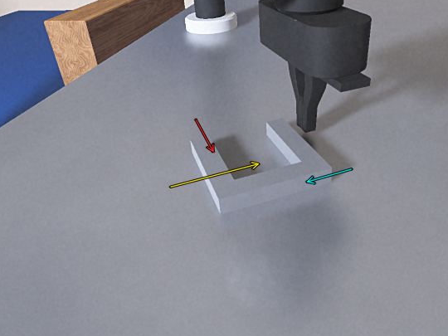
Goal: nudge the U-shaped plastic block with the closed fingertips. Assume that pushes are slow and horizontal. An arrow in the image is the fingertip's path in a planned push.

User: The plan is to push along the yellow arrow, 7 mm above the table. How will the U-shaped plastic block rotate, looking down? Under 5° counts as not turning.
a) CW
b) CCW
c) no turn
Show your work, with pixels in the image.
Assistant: The push goes from (170, 186) to (258, 163).
In the image, it goes mostly right.
The center of mass is at (259, 165).
The push's line passes through the center of mass.
Pushing right, through the center of mass, slides it with almost no turn.
Answer: c
